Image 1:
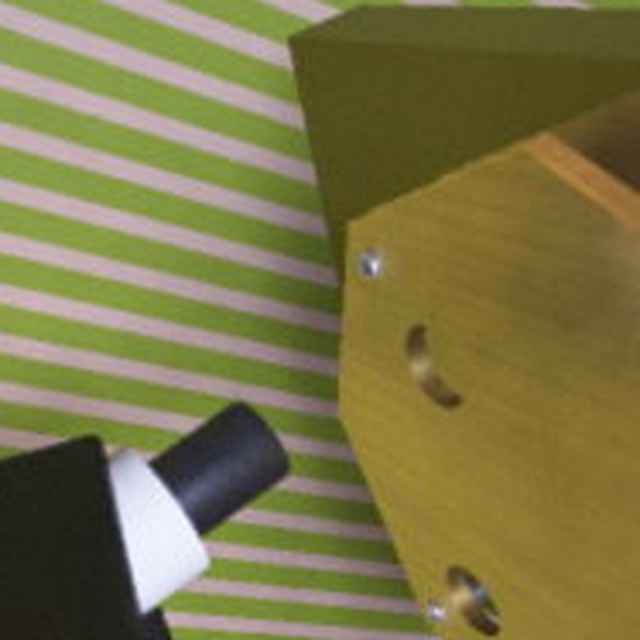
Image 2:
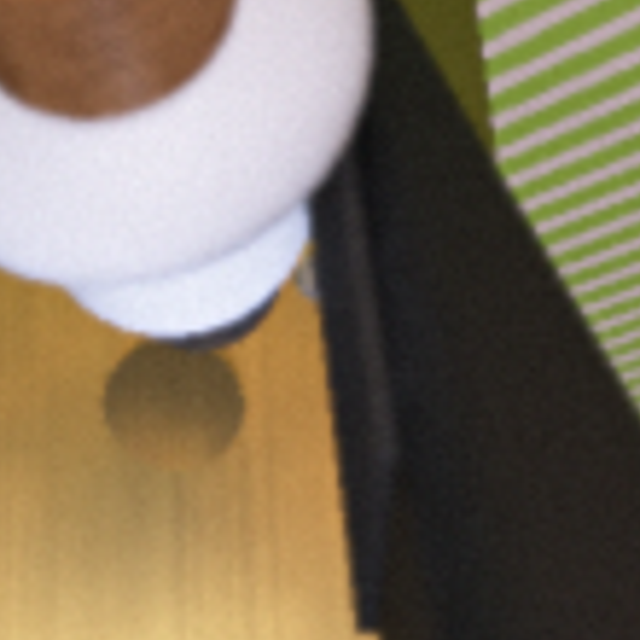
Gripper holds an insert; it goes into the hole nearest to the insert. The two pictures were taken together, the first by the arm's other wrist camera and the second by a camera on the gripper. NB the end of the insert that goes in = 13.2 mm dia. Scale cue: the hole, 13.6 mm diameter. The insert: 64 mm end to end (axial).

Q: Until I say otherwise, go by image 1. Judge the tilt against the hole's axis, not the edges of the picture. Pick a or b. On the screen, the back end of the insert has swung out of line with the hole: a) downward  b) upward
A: a
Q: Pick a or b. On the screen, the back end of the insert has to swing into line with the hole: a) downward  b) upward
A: b
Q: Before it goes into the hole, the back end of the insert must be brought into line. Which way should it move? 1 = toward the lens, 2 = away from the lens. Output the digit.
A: 1
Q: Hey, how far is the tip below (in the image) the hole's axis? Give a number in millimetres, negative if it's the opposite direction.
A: -2.1
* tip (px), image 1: (262, 437)
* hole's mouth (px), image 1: (434, 367)
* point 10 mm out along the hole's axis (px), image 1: (377, 395)
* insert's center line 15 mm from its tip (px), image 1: (178, 497)
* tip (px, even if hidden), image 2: (202, 272)
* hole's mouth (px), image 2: (174, 396)
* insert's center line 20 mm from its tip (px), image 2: (168, 180)
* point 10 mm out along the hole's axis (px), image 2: (177, 362)
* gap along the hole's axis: 28.3 mm
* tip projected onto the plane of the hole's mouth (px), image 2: (190, 380)
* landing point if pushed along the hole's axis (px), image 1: (426, 354)
